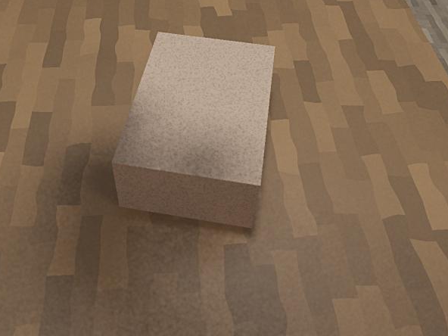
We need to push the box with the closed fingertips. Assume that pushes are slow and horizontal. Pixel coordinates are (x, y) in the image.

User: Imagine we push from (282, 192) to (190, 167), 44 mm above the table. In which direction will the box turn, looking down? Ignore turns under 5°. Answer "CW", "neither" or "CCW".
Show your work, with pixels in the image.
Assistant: In the image, it goes mostly left.
The center of mass is at (201, 122). Projected to the push's height, it's at (201, 109).
The push's line passes below the center of mass.
Pushing left, below the center of mass, turns it clockwise.
Answer: CW
